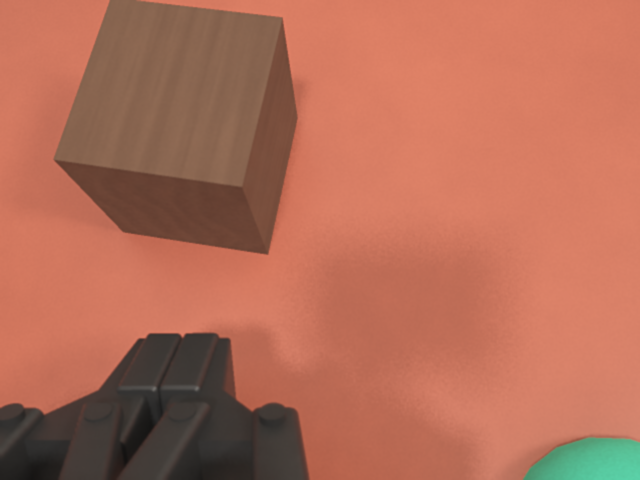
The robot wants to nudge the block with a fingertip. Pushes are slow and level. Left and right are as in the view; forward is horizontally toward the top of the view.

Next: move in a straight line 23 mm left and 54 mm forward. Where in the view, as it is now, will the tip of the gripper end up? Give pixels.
(112, 151)

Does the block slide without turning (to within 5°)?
No.
